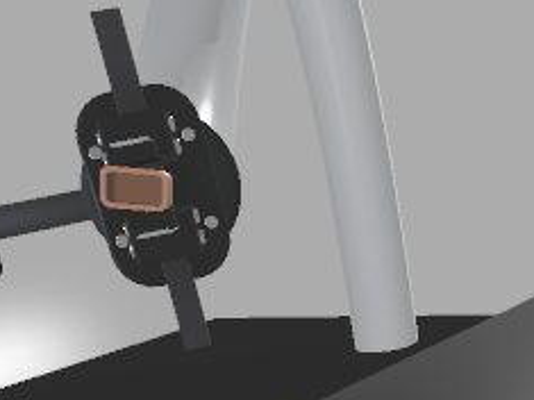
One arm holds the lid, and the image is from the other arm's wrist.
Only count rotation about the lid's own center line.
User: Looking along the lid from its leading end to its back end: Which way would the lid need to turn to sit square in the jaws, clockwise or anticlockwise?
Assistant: Anticlockwise

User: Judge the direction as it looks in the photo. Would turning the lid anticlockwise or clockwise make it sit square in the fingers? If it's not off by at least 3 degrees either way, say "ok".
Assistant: Anticlockwise

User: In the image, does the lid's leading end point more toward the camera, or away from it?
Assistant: Toward
